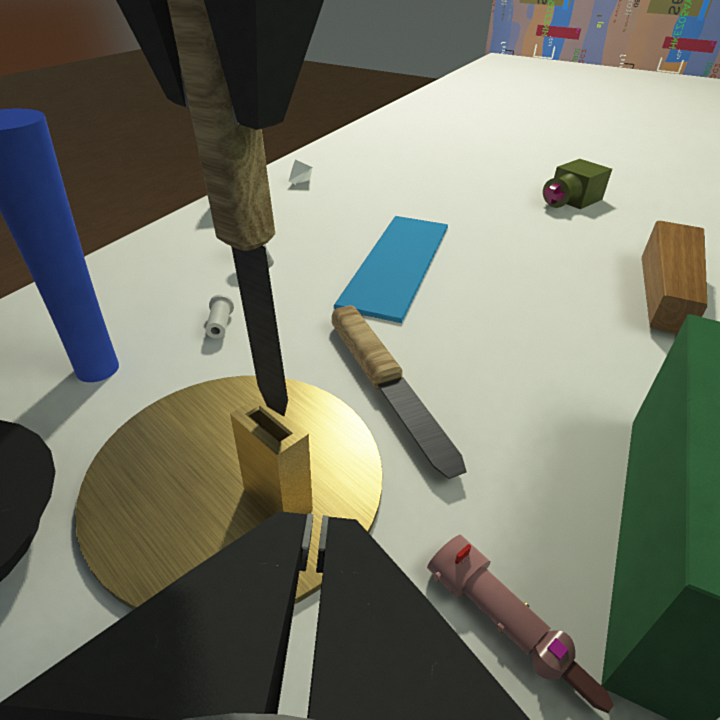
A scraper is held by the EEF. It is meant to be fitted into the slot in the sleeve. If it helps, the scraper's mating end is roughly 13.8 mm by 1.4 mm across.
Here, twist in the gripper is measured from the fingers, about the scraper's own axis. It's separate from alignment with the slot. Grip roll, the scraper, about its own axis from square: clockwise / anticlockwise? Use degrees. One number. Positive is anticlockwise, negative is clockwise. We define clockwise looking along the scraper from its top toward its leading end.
0
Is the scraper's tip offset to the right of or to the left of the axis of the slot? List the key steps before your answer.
Leading end at (275, 411), slot at (268, 423)
Gap along the axis ≈ 2.7 mm
Pushed straight in, it lands at (276, 416)
Its miss has a component of 8.5 px to the right
Scale that way ≈ 2.96 px/mm
Offset = 8.5 / 2.96 = 2.9 mm
So: right
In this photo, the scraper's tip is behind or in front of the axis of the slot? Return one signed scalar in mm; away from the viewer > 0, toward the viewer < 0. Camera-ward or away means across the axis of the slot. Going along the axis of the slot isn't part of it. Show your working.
Leading end at (275, 411), slot at (268, 423)
Gap along the axis ≈ 2.7 mm
Pushed straight in, it lands at (276, 416)
Its miss has a component of 5.6 px away from the viewer
Scale that way ≈ 2.09 px/mm
Offset = 5.6 / 2.09 = 2.7 mm
So: 2.7
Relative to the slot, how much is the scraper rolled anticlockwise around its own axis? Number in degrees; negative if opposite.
4
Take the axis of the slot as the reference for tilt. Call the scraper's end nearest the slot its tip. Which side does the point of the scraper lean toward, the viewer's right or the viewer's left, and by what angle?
The viewer's right, 3°
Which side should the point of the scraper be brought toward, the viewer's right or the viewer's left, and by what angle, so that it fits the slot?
The viewer's left, 3°
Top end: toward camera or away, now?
away
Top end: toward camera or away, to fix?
toward
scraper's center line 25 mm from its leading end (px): (265, 351)
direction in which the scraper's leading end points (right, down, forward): [0.04, 0.81, 0.59]
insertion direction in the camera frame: [-0.02, 0.77, 0.64]
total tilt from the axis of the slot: 5°
